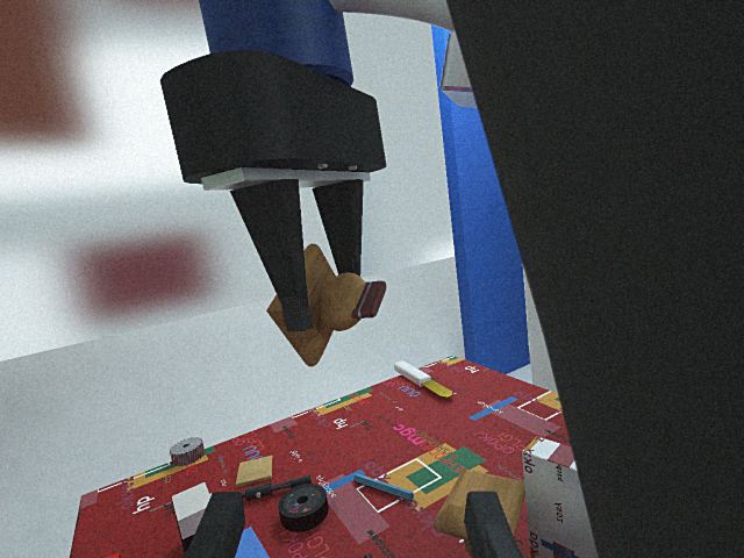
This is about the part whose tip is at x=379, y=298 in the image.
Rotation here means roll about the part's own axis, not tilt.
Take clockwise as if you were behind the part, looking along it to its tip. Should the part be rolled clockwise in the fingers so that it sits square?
No

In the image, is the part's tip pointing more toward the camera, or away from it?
Toward
